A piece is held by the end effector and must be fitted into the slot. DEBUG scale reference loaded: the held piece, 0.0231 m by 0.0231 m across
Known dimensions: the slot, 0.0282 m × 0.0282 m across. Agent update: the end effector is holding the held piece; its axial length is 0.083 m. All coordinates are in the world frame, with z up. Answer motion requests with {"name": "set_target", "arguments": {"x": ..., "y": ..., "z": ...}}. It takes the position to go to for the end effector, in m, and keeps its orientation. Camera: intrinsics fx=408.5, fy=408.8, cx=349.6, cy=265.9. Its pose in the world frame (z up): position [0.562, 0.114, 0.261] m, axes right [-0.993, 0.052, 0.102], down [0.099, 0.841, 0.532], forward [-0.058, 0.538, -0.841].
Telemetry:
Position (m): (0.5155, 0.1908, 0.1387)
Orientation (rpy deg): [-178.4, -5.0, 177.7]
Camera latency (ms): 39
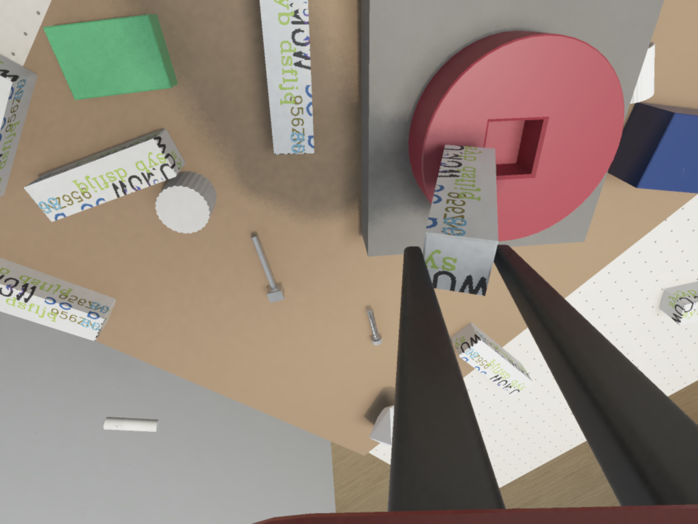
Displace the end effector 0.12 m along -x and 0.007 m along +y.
{"name": "set_target", "arguments": {"x": 0.3955, "y": 0.1978, "z": 0.1387}}
